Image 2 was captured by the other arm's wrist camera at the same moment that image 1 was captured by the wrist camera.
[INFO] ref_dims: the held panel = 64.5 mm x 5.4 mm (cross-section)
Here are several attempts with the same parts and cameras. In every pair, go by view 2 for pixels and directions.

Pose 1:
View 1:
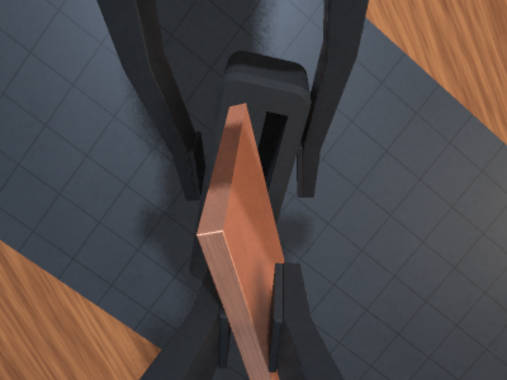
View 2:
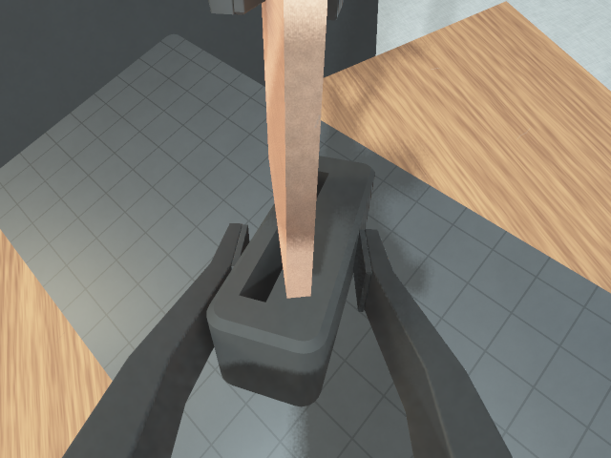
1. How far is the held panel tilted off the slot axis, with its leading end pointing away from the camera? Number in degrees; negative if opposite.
0.0
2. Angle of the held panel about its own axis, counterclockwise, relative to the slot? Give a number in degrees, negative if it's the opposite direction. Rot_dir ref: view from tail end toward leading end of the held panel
25.1
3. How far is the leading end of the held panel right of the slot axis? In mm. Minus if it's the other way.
-2.6
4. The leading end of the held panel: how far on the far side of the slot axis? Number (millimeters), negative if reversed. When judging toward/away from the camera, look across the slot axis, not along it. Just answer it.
-7.2
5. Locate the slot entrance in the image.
(293, 221)

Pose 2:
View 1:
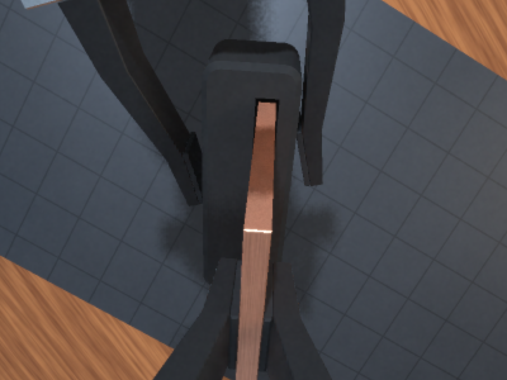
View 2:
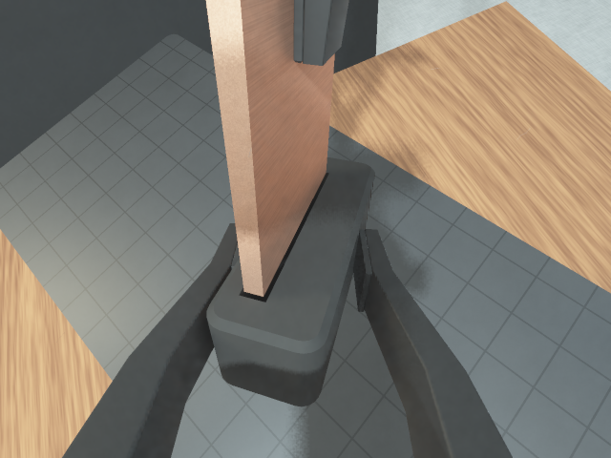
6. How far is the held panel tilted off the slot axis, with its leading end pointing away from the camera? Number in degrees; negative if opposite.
0.0
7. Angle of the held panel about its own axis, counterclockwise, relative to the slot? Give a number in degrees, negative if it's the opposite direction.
0.0
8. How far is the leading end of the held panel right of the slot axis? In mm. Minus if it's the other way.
0.0
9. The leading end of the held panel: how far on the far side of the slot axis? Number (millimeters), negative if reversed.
0.0
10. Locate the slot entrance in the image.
(293, 221)

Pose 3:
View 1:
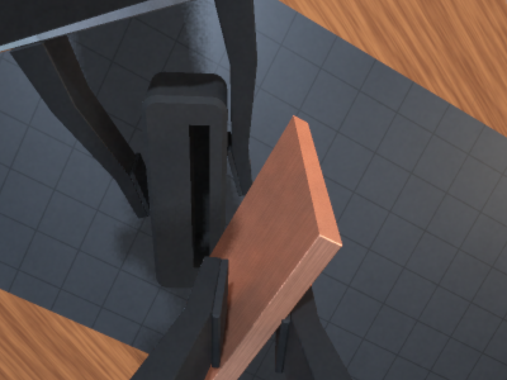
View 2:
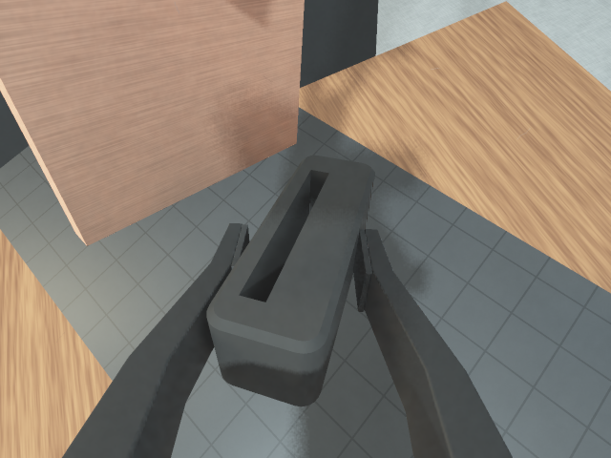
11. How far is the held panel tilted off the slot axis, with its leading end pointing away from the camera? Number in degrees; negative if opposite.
3.6
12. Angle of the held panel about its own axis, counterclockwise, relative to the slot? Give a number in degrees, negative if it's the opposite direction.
-25.3
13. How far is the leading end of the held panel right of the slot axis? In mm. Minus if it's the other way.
-24.2
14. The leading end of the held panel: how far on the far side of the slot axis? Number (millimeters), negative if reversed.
-5.3
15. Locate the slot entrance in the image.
(293, 221)

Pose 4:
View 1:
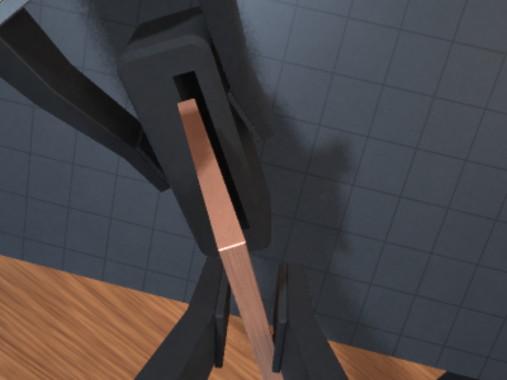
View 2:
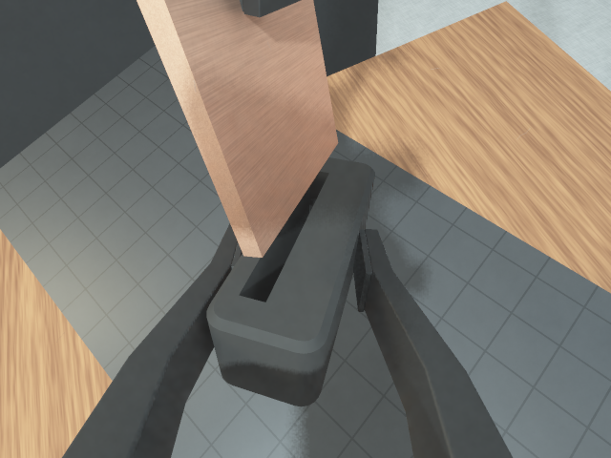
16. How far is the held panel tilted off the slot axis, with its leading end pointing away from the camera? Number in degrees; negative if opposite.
-4.7
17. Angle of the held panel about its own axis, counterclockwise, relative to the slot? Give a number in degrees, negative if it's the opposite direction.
-3.7
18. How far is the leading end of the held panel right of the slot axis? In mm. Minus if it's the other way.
2.2
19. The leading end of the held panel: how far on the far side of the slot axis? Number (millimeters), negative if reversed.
2.4
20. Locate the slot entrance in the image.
(293, 221)

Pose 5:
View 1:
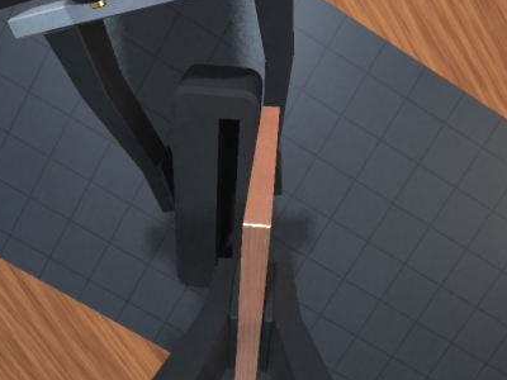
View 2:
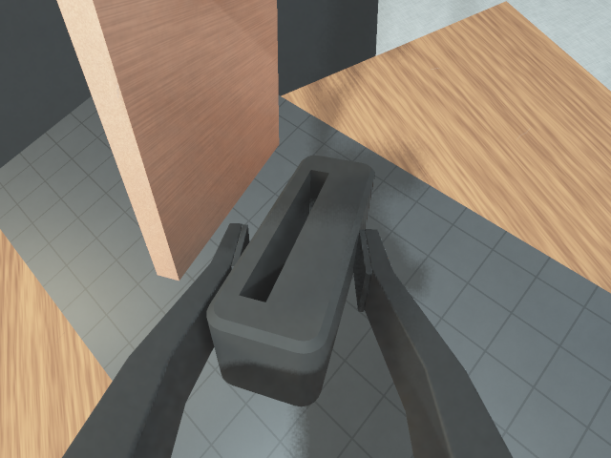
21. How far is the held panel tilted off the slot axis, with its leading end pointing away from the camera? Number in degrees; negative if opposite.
1.6
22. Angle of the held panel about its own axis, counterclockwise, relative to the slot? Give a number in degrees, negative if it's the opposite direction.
0.7
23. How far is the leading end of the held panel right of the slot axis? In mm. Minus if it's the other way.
-17.9
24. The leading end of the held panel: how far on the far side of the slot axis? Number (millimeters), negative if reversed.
-4.5
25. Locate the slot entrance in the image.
(293, 221)
